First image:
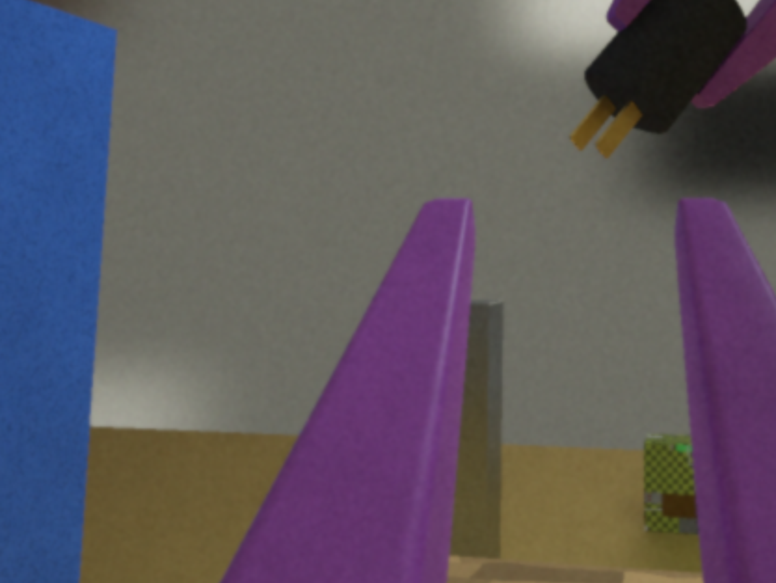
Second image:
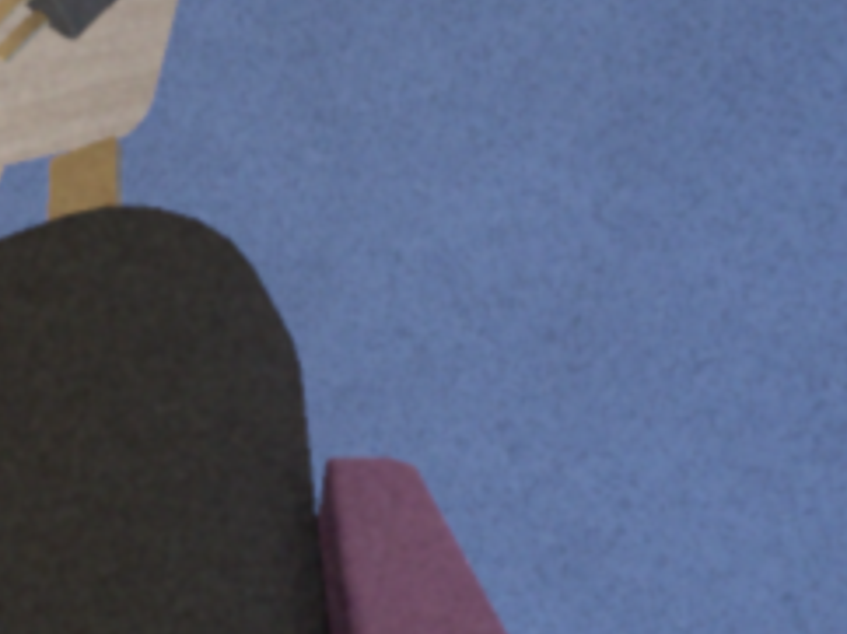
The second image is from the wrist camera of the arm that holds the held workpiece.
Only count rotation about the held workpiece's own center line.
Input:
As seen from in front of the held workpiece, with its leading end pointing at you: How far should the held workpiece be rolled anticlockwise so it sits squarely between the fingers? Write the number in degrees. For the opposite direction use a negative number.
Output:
24.7
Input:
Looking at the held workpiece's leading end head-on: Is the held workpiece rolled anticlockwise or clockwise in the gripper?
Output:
clockwise
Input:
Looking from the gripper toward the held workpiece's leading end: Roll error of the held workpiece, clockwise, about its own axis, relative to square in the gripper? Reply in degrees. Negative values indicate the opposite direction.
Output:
-24.7
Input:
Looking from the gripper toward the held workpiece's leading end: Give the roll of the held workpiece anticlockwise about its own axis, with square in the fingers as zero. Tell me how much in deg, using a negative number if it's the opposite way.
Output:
24.7
